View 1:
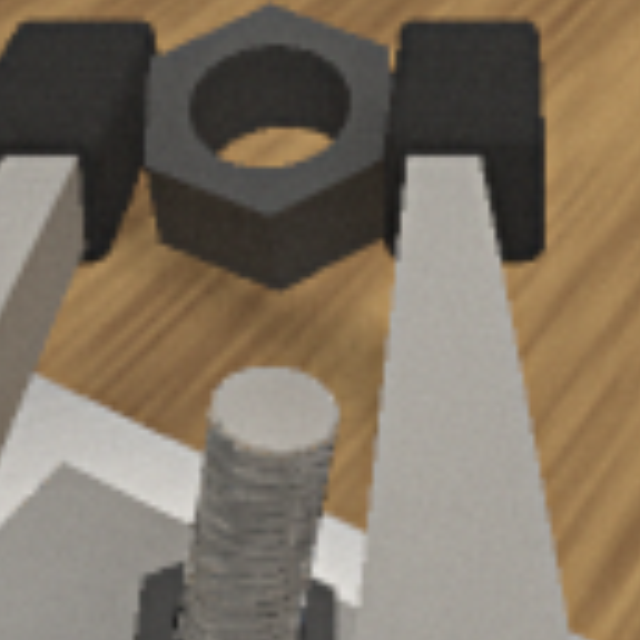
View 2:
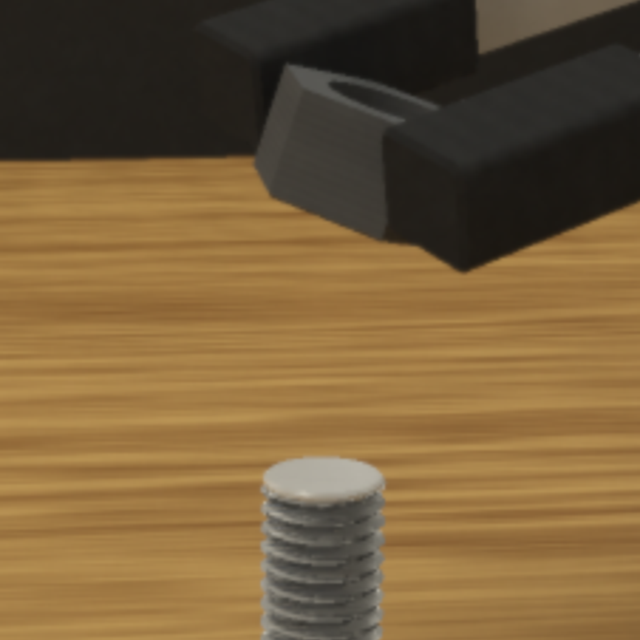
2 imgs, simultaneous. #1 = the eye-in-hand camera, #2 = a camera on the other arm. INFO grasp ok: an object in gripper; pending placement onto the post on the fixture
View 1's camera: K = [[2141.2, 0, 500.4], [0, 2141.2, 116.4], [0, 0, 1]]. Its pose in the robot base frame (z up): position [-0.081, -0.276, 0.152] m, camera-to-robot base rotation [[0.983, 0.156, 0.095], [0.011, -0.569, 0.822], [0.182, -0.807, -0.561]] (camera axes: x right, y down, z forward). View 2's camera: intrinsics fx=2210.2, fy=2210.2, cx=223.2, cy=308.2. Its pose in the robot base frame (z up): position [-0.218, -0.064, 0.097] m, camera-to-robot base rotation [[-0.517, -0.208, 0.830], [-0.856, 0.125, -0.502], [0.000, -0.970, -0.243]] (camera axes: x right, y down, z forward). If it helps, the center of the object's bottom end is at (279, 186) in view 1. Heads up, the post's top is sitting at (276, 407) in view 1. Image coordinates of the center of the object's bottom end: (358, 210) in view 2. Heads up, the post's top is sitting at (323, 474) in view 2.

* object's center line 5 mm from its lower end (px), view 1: (274, 139)
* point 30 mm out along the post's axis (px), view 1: (331, 79)
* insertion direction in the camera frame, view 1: [-0.18, 0.81, 0.56]
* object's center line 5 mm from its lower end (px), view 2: (379, 149)
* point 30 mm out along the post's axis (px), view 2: (327, 97)
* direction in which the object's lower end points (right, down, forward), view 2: [-0.30, 0.92, 0.25]
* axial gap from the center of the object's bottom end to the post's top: 22 mm
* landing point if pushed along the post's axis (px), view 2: (354, 479)
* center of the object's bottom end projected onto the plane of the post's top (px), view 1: (243, 415)
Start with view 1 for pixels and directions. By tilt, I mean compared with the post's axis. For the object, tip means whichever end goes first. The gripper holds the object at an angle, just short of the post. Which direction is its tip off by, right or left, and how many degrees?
Right, 10 degrees
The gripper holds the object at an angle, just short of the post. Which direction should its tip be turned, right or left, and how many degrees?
Left, 10 degrees
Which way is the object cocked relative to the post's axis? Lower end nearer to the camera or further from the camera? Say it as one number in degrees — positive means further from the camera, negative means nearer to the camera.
+15
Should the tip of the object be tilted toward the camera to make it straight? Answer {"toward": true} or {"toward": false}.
{"toward": true}
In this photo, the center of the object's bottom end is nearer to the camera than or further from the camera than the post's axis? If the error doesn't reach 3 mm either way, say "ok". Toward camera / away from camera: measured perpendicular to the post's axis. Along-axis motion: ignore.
ok
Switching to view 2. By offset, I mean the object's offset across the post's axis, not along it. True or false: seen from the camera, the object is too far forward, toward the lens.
True
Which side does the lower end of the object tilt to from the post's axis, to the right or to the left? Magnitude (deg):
18 degrees left
